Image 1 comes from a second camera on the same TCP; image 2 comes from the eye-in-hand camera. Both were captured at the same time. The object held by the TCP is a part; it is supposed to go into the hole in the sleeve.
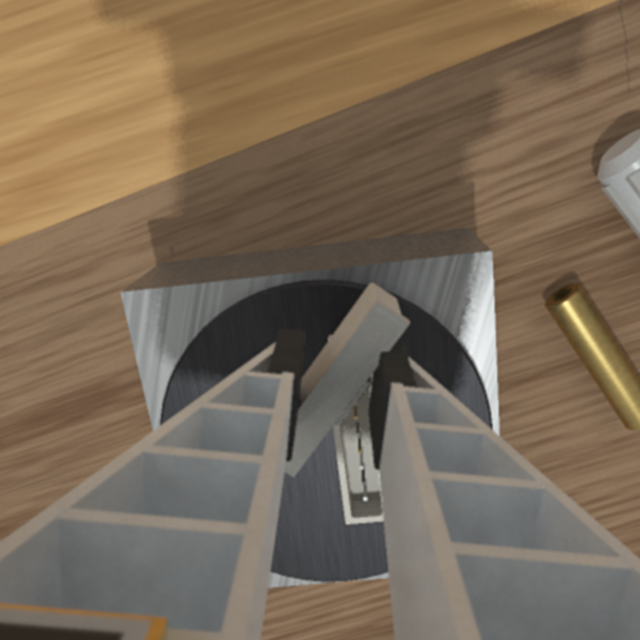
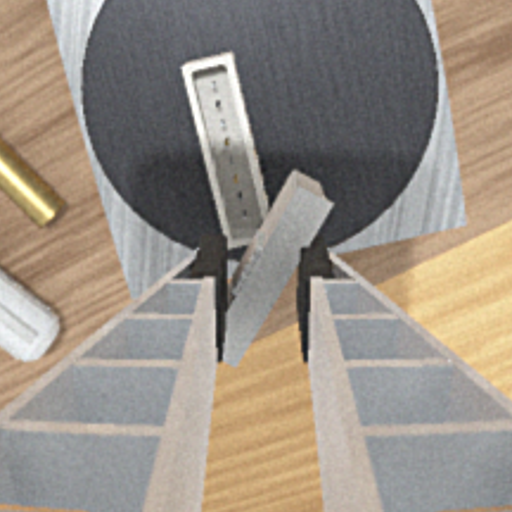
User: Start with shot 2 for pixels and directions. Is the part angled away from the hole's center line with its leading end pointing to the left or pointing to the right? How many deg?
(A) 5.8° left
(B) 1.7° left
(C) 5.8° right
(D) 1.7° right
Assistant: D
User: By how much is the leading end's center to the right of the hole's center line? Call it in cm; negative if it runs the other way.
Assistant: 0.76
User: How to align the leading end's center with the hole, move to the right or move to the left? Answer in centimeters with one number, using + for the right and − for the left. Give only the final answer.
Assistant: -0.76
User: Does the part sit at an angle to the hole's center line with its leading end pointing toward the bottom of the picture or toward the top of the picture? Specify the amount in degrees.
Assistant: 0.1° up
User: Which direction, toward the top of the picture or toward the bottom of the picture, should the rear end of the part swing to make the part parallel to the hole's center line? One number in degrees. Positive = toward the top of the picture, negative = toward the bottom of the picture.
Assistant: 0.1
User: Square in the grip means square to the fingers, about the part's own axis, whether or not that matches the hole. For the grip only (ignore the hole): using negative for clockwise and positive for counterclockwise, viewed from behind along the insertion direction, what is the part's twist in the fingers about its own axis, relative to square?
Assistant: -28.5°
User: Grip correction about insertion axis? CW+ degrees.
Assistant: -28.5°
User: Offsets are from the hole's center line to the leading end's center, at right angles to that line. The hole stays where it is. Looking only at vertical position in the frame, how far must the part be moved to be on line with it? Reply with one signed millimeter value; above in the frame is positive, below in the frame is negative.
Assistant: +20.4 mm
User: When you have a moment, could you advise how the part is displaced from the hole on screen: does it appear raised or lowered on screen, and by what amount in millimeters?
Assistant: Lowered, 20.4 mm
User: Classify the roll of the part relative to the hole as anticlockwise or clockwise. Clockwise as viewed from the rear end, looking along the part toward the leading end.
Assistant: clockwise
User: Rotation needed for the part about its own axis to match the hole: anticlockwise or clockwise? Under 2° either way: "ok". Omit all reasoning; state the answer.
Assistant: anticlockwise
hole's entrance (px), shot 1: (358, 446)
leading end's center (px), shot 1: (334, 359)
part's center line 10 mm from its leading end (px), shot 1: (333, 376)
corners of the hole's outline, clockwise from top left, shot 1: (332, 370), (366, 366), (383, 515), (351, 518)
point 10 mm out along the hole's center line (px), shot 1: (358, 467)
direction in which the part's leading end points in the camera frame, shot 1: [0.00, -0.36, 0.93]
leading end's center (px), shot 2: (265, 249)
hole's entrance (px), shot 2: (228, 154)
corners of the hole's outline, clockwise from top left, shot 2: (189, 71), (225, 63), (266, 233), (232, 241)
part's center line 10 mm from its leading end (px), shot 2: (265, 265)
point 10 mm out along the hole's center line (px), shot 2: (227, 164)
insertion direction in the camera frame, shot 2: [-0.03, -0.35, 0.94]
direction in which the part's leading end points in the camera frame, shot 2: [0.00, -0.36, 0.93]
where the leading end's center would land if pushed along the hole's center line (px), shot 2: (265, 247)
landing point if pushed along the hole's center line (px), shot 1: (334, 357)
